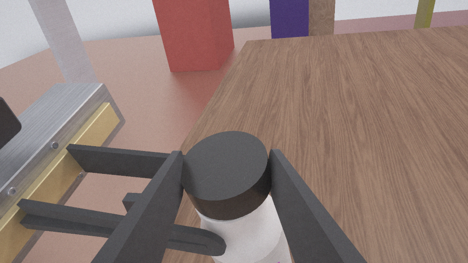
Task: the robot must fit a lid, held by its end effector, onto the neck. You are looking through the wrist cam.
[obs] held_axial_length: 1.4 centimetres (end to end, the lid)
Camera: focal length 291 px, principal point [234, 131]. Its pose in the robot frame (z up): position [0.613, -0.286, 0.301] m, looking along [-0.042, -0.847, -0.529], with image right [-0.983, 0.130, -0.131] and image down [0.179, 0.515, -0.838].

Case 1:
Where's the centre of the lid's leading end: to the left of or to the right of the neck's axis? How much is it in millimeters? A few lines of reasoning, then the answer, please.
Leading end at [230, 182], neck at [227, 190]
Gap along the axis ≈ 6.1 mm
Pushed straight on, it lands at [233, 190]
Its miss has a component of 5.6 px right
Scale that way ≈ 2.19 px/mm
Offset = 5.6 / 2.19 = 2.6 mm
Answer: 2.6 mm right
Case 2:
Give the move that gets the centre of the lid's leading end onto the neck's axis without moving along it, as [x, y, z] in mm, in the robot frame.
[2.7, -1.2, -0.2]
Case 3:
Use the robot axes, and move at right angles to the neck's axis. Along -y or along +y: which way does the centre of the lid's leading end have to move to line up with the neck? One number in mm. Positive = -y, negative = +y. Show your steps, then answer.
Move right ≈ -2.5 mm, along [-0.98, -0.14, 0.14]
Move to the far side ≈ 1.6 mm, along [0.16, -0.98, 0.13]
y: -2.5 × -0.14 + 1.6 × -0.98 = -1.2 mm
Answer: 1.2
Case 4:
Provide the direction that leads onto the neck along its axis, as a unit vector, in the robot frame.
[-0.12, -0.15, -0.98]
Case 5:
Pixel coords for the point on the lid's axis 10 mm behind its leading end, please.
[224, 168]
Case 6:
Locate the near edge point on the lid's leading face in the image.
[244, 216]
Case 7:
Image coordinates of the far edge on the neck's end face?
[218, 167]
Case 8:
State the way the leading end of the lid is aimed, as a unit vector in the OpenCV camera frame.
[0.23, 0.73, 0.65]
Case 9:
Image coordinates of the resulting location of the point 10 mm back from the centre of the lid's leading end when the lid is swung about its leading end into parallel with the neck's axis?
[224, 168]
